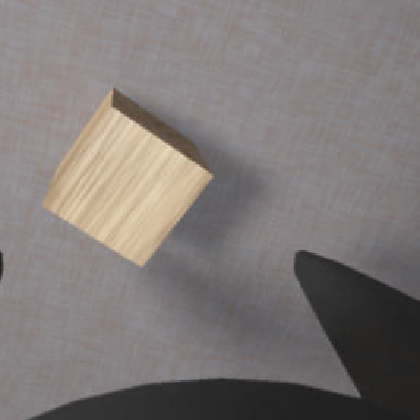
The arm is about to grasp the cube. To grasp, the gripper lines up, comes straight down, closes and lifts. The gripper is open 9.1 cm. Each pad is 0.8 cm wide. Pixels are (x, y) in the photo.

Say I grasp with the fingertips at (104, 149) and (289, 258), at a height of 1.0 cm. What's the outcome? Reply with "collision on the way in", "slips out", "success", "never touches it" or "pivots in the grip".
collision on the way in
